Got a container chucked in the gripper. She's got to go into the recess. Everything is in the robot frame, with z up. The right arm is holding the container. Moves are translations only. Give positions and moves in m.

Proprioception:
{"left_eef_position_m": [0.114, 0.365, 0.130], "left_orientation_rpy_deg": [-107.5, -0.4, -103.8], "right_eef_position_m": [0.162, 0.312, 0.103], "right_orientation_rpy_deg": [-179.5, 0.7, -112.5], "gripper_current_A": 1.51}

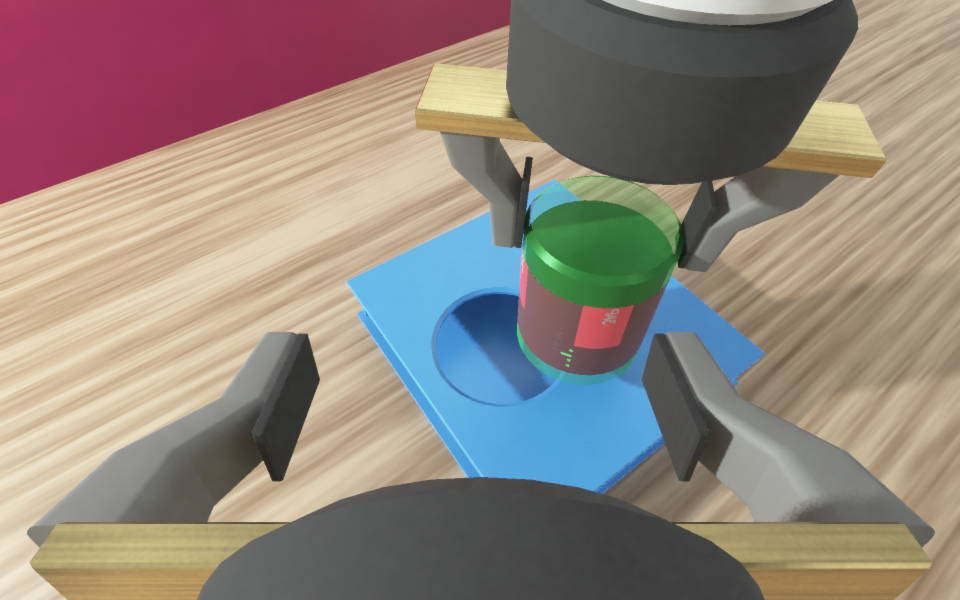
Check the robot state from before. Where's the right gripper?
[0.162, 0.312, 0.103]
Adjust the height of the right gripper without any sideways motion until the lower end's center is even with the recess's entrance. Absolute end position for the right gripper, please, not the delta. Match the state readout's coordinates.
[0.162, 0.312, 0.086]
